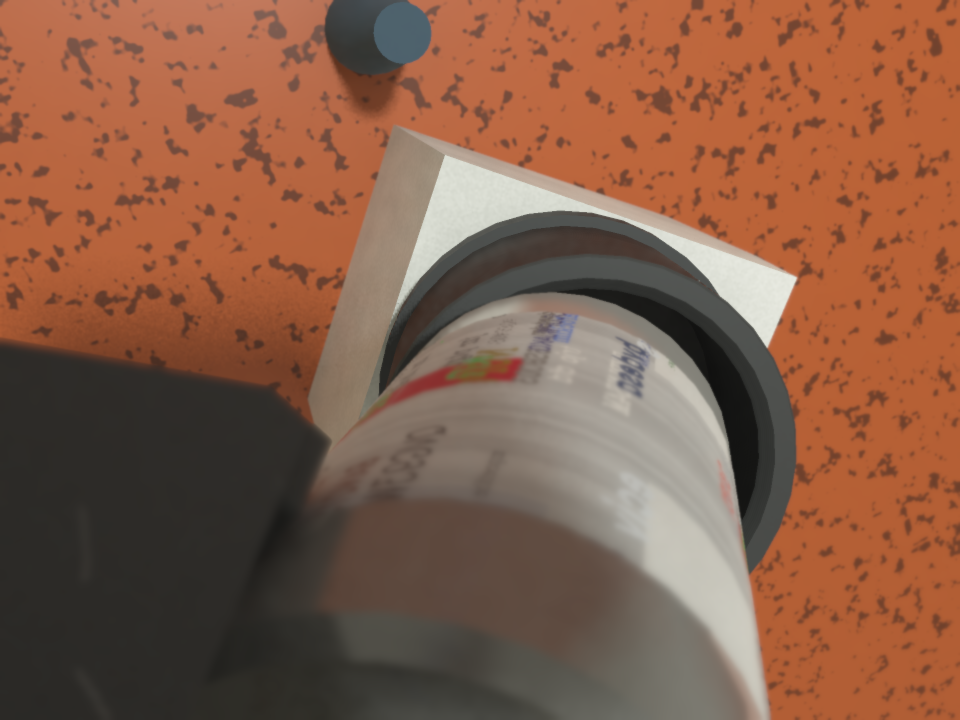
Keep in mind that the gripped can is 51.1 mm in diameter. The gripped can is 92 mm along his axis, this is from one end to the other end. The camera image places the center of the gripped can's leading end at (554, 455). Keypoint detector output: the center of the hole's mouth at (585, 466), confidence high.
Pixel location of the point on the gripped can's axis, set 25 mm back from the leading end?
(532, 527)
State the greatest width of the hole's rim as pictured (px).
355
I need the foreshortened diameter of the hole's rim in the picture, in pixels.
331
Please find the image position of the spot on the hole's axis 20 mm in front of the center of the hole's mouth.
(602, 516)
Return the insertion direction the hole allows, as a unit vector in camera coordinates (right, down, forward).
[-0.02, -0.25, 0.97]
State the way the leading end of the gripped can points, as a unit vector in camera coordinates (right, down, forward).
[0.18, -0.28, 0.94]
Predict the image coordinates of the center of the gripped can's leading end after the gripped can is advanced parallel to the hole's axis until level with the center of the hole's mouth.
(550, 442)
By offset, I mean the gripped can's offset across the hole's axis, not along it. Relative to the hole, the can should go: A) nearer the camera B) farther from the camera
B
